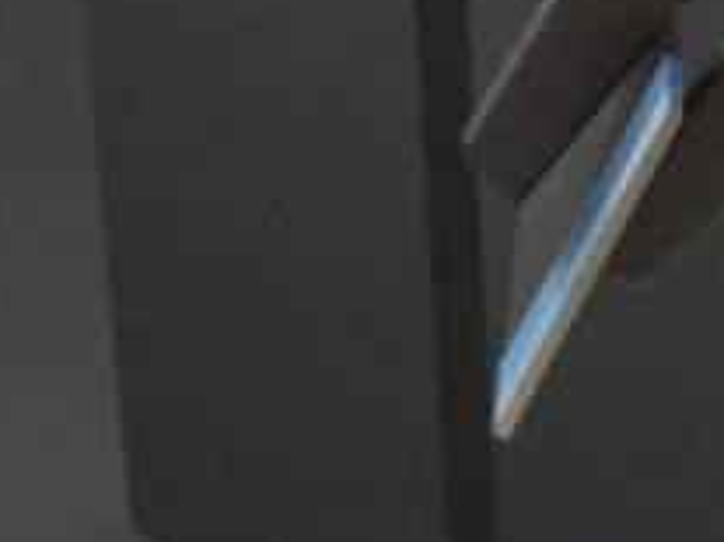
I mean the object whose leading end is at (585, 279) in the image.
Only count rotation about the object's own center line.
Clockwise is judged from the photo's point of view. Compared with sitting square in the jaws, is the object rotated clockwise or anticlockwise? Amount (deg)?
15.6 degrees anticlockwise
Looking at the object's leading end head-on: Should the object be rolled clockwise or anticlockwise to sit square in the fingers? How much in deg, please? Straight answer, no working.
15.6 degrees clockwise
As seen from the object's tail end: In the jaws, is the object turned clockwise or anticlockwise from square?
Clockwise
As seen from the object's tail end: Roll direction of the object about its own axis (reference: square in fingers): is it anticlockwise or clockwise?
Clockwise
